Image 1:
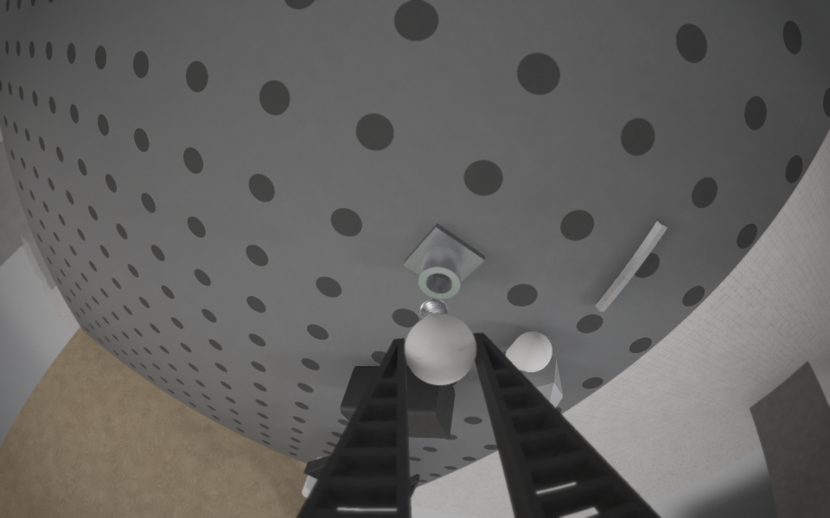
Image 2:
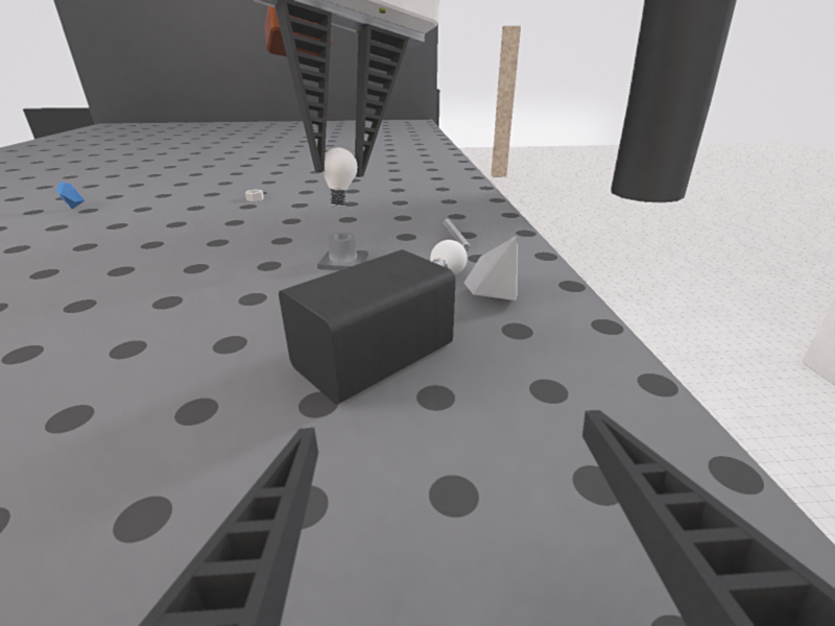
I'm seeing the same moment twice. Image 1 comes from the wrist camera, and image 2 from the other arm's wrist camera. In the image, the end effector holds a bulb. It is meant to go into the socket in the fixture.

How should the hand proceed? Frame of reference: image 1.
Tilt the bulb's back end 10.6° to the left and 16.2° further from the camera, pivoting on its leading end. Move the bulb 3.7 mm further from the camera. Then guide it straight in.
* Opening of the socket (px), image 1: (439, 283)
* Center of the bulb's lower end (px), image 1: (433, 309)
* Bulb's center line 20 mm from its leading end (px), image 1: (438, 338)
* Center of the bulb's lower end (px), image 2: (337, 206)
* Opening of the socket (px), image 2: (341, 236)
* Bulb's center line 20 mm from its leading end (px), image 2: (338, 177)
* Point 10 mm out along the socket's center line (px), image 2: (340, 223)
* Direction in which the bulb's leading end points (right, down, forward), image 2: [-0.07, 0.98, 0.19]
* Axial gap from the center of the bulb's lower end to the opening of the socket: 20.8 mm
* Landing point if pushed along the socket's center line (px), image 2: (340, 234)
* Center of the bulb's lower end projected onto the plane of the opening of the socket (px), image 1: (439, 277)
